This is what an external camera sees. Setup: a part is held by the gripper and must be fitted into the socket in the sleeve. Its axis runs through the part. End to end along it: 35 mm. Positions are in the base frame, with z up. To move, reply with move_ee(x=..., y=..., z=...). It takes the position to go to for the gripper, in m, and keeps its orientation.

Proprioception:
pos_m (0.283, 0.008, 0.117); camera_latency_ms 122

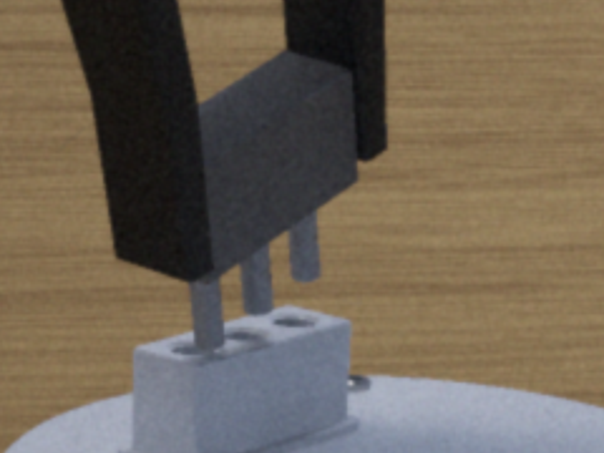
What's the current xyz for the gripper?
(0.283, 0.008, 0.117)
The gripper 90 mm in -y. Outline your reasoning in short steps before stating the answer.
Now at (0.283, 0.008, 0.117)
Move by (0.000, -0.090, 0.000)
x: 0.283 + 0.000 = 0.283
y: 0.008 - 0.090 = -0.082
z: 0.117 + 0.000 = 0.117
So: move_ee(x=0.283, y=-0.082, z=0.117)
